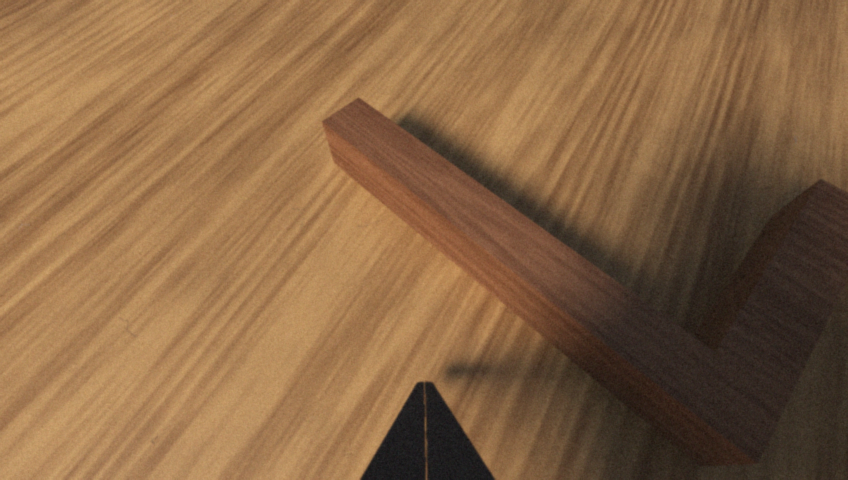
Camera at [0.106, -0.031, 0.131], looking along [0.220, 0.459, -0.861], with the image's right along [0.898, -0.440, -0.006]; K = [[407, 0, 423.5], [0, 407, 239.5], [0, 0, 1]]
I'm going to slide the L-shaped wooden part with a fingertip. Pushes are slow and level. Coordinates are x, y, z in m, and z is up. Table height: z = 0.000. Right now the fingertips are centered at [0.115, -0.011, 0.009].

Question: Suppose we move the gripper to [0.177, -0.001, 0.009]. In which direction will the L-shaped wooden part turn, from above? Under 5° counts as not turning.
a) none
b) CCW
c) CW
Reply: a

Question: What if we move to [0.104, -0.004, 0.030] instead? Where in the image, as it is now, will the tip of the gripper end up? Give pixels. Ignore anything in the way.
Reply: [370, 369]

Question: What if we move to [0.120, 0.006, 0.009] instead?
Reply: [414, 330]

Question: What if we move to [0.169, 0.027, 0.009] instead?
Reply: [513, 219]

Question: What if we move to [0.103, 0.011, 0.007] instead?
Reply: [358, 343]

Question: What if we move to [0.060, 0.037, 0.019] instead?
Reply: [181, 316]

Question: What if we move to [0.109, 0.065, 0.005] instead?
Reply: [322, 209]
